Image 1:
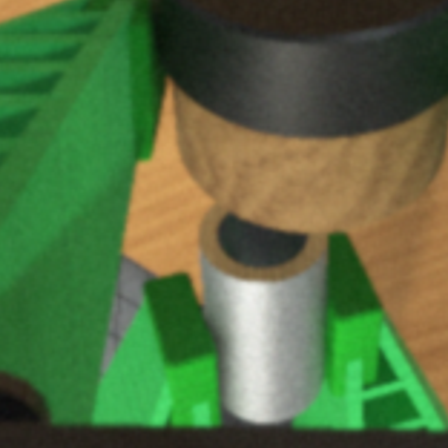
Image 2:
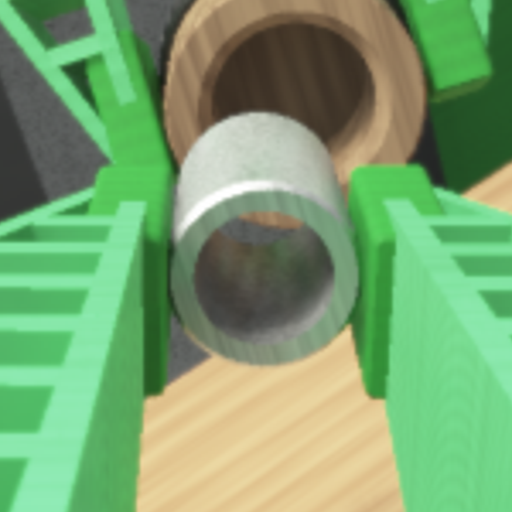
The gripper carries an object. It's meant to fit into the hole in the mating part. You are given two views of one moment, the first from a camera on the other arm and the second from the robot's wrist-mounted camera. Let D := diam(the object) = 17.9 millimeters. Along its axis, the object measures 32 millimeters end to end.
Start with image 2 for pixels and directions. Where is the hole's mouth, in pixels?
(294, 107)
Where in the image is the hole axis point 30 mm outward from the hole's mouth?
(309, 179)
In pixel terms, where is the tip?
(257, 191)
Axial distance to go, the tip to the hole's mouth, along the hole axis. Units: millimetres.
22 mm
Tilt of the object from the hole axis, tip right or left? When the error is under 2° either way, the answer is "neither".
neither
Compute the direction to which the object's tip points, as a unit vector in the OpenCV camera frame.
[0.09, -0.31, 0.95]
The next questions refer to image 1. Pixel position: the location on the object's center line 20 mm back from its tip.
(265, 325)
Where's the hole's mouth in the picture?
(309, 129)
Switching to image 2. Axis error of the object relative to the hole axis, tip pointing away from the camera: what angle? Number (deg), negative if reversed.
4
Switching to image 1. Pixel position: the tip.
(262, 233)
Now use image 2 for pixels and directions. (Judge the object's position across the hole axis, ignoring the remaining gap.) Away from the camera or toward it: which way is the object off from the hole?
away
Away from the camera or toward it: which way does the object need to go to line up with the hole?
toward
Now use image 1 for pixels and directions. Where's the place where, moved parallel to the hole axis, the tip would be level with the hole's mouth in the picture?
(260, 118)
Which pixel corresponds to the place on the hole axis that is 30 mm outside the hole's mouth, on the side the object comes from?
(306, 278)
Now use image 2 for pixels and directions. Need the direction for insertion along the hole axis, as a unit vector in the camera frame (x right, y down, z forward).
[0.08, -0.37, 0.93]
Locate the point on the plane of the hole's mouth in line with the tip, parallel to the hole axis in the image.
(252, 136)
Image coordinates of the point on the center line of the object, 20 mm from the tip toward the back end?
(261, 241)
